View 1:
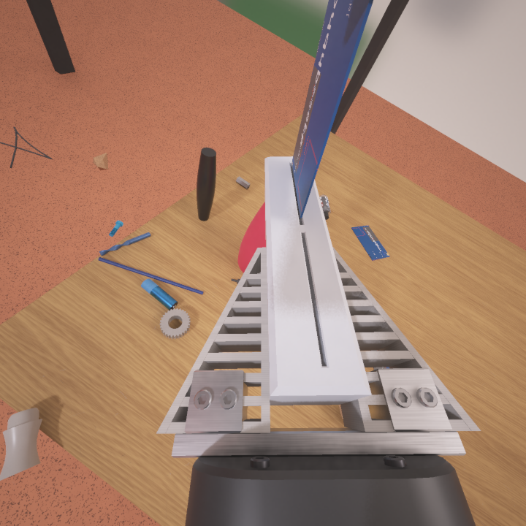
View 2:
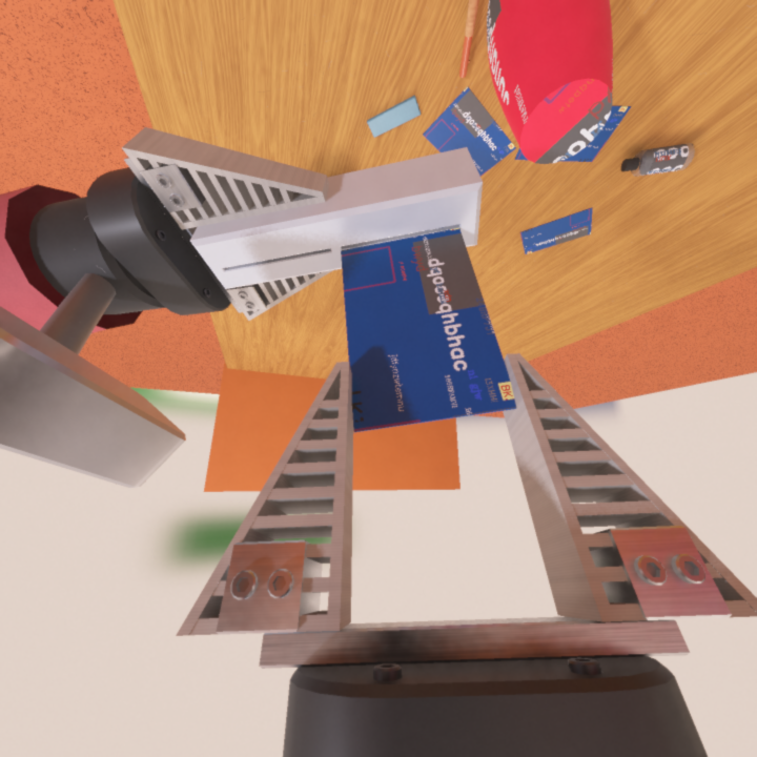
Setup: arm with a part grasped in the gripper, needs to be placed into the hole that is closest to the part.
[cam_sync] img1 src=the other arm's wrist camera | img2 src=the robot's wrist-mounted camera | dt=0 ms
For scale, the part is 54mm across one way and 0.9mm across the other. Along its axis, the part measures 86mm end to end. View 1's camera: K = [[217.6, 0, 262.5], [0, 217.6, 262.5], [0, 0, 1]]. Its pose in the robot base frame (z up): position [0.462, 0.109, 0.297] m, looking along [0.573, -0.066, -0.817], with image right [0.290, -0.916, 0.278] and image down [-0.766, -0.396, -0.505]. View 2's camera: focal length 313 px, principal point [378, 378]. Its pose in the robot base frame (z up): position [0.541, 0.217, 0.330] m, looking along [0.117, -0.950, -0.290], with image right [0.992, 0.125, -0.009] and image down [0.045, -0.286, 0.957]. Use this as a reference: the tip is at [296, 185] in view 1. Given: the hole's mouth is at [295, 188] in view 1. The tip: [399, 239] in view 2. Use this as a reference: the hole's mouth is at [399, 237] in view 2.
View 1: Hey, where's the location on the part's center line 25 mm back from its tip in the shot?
[309, 133]

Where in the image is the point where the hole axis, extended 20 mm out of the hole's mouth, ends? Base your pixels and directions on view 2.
[402, 265]

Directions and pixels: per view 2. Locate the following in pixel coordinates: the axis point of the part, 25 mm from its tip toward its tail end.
[407, 281]

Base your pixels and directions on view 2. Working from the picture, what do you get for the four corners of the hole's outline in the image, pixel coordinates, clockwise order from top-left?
[342, 246], [458, 225], [458, 228], [343, 249]

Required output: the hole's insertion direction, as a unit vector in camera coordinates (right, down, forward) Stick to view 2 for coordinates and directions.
[-0.03, -0.83, 0.56]

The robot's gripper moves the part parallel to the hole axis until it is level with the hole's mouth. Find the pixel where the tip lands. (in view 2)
[399, 237]

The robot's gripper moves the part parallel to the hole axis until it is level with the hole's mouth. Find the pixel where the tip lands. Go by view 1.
[295, 188]

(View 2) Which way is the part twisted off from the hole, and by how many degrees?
Clockwise, 2°

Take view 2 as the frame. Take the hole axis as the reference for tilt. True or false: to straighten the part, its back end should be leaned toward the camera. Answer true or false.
true

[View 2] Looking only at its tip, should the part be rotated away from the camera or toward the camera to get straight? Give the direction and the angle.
Away from the camera, 8°

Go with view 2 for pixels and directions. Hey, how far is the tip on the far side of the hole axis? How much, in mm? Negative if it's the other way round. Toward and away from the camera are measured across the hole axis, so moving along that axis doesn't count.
0.0

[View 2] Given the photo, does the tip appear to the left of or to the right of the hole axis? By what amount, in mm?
0.0 mm

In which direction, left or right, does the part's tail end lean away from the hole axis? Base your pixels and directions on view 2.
right

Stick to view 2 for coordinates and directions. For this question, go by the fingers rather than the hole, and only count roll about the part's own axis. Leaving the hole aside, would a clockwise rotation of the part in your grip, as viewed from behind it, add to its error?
No

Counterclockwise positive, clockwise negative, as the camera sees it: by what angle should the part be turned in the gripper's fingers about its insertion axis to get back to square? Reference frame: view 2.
-6°
